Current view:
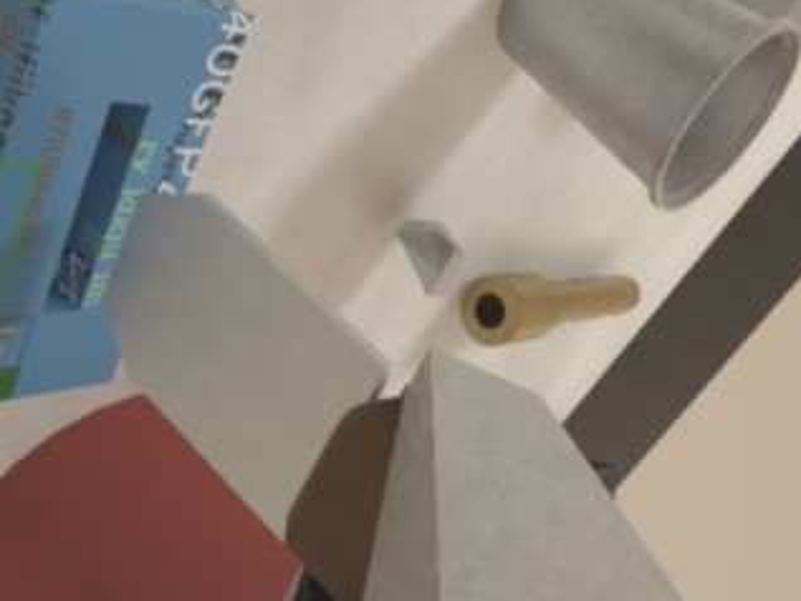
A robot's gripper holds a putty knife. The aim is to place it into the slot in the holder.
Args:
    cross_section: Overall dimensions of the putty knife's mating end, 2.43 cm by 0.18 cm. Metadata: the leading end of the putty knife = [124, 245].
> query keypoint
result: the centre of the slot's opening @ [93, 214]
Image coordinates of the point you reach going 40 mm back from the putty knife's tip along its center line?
[357, 480]

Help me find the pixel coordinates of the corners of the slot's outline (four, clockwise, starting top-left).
[110, 101], [151, 105], [78, 310], [40, 314]

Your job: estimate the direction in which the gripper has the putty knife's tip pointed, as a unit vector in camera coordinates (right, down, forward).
[-0.67, -0.66, 0.33]

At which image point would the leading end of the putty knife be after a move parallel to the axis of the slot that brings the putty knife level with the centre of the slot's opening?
[93, 214]
